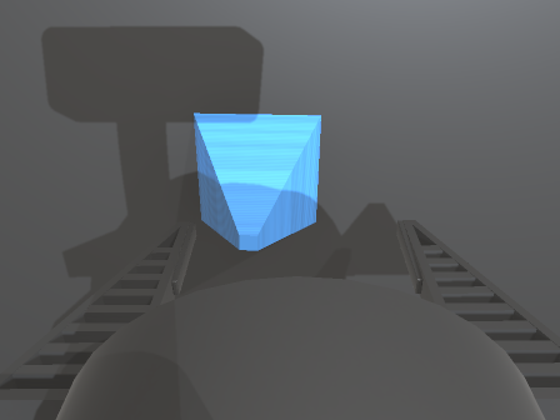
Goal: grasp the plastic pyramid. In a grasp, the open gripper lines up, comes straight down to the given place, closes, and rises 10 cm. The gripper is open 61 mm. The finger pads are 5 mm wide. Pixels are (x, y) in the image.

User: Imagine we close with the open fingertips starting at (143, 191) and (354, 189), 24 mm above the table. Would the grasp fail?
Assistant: No.
